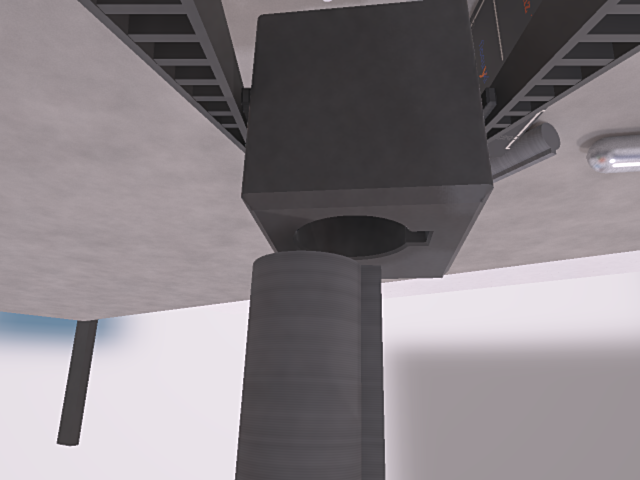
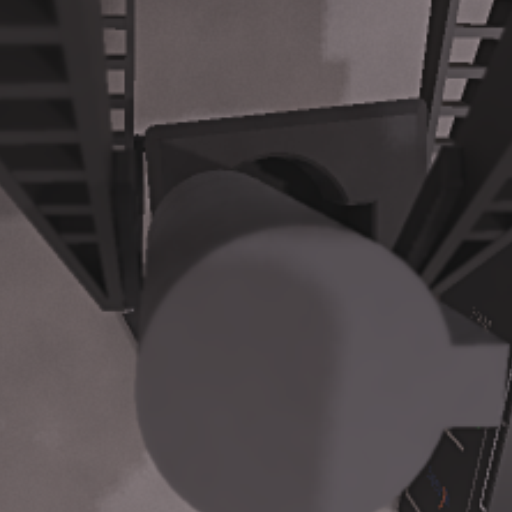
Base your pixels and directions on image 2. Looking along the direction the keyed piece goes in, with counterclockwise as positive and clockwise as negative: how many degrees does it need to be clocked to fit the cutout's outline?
3.9°
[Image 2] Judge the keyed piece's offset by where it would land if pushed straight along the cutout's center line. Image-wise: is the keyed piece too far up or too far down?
Too far down
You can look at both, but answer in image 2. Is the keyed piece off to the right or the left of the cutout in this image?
The left
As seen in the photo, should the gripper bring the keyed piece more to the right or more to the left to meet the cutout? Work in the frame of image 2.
It should bring it more to the right.
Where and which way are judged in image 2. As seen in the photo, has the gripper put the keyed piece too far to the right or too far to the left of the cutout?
It has put it too far to the left.
